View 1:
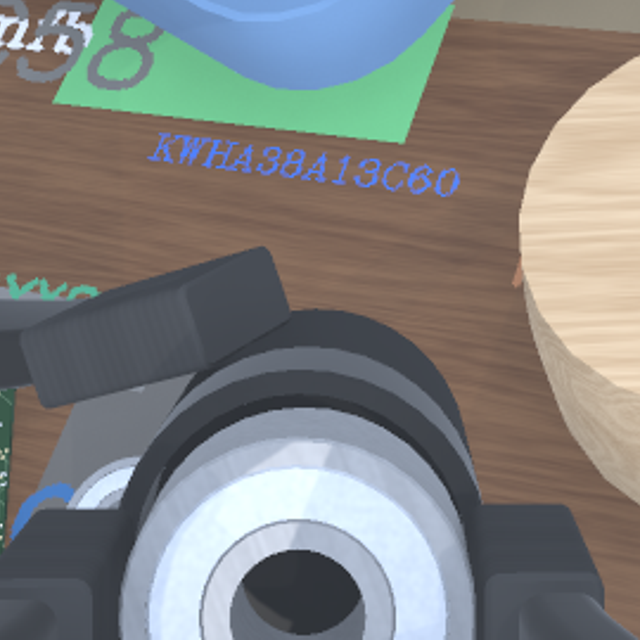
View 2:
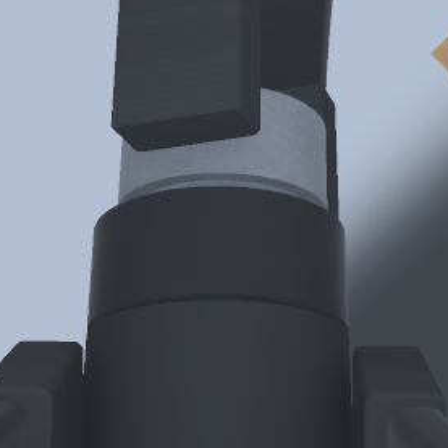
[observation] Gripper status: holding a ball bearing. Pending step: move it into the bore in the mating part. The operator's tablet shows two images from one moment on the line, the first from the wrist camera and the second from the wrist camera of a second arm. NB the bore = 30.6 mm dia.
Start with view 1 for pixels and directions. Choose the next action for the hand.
It's lined up and straight, so push it straight in.
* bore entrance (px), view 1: (300, 561)
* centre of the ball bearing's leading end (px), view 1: (303, 572)
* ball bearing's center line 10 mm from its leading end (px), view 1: (299, 605)
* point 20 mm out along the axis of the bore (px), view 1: (289, 628)
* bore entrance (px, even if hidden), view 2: (219, 233)
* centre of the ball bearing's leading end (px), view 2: (222, 215)
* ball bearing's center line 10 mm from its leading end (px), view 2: (224, 150)
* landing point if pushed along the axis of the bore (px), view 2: (222, 234)
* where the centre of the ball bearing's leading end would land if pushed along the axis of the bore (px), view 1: (305, 563)
